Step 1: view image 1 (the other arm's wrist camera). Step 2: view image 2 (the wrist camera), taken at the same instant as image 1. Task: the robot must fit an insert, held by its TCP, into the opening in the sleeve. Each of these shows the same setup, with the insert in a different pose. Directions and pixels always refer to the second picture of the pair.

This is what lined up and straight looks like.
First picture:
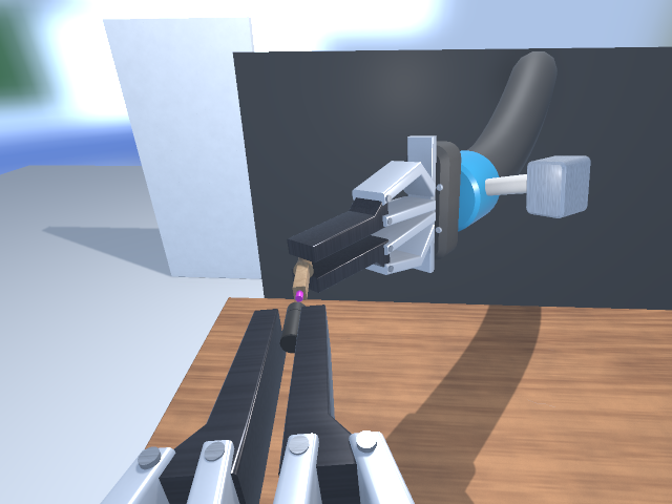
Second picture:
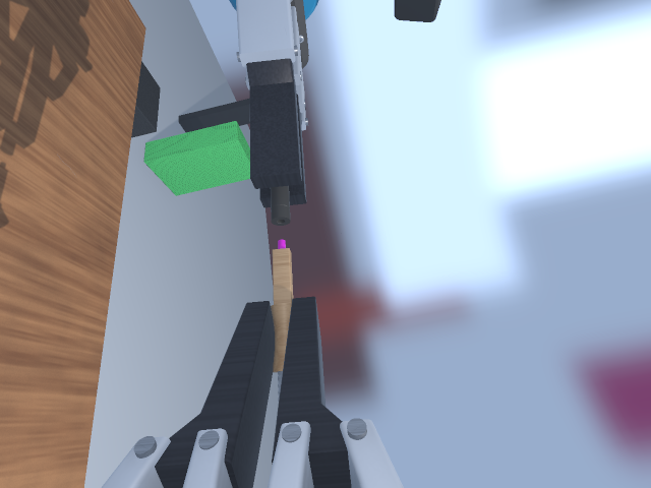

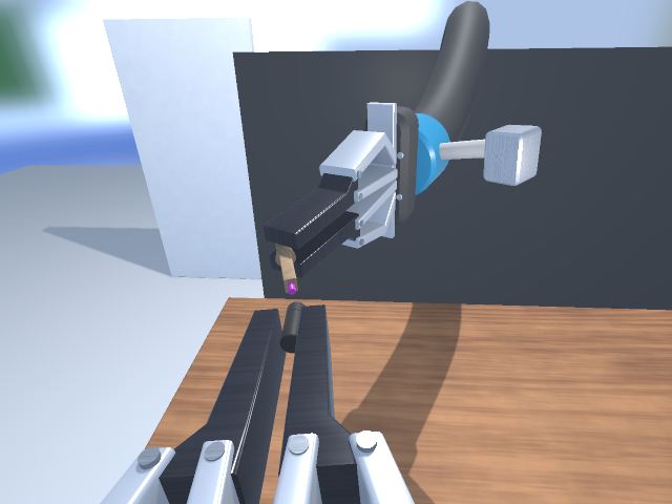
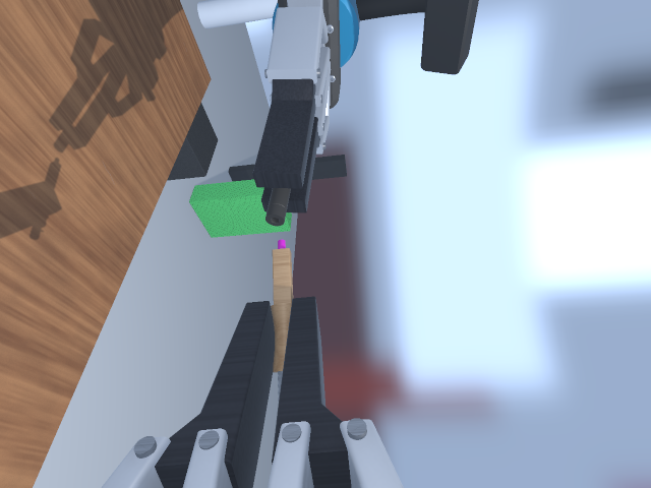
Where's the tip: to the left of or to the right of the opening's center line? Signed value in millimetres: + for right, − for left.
4.8

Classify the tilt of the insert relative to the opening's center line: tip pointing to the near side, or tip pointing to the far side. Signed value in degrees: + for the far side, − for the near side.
-8

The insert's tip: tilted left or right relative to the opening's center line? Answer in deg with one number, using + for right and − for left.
-12
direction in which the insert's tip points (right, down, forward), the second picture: [-0.08, -0.92, 0.39]
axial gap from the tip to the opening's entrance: 9.7 mm

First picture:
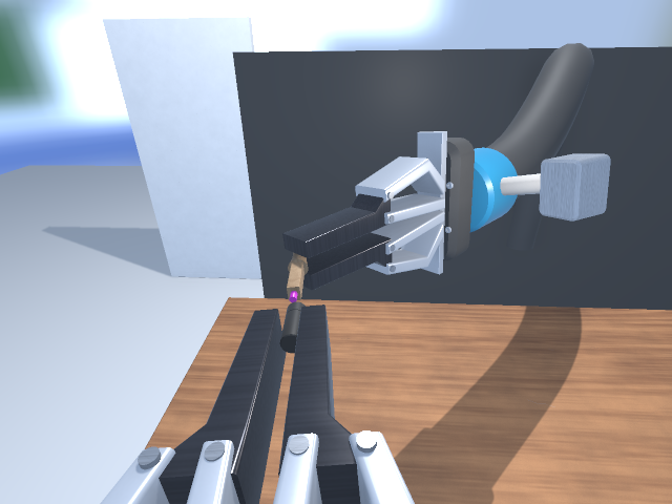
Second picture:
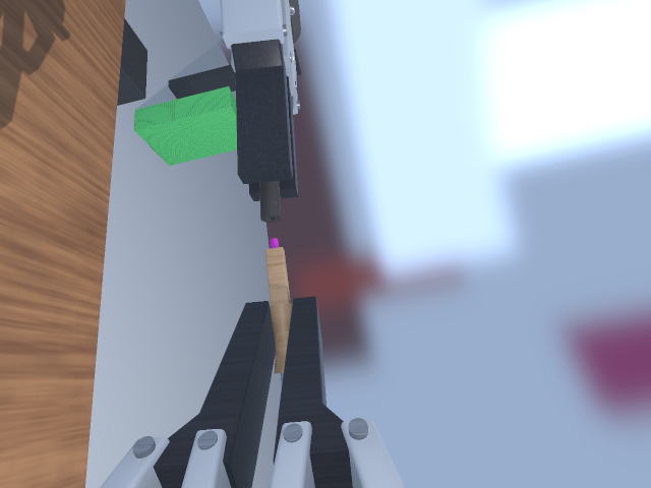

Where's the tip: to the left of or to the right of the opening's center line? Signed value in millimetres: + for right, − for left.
0.9

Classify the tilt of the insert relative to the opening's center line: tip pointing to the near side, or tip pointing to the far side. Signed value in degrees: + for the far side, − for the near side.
1

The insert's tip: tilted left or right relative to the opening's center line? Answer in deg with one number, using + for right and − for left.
-4
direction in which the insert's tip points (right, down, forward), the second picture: [-0.15, -0.94, 0.31]
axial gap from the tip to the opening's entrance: 9.0 mm

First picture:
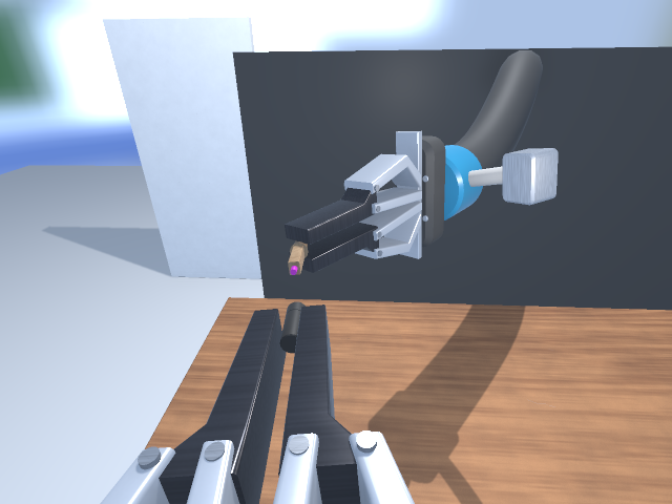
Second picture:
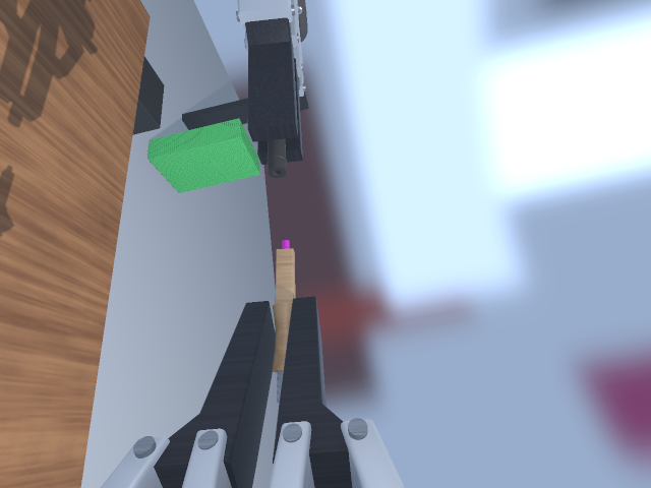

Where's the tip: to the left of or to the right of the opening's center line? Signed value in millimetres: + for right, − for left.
3.1

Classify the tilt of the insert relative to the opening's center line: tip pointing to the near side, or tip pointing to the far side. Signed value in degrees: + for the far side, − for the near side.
1

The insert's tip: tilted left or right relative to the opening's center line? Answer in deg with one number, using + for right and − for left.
2
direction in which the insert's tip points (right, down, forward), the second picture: [-0.04, -0.91, 0.40]
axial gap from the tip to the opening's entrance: 34.5 mm
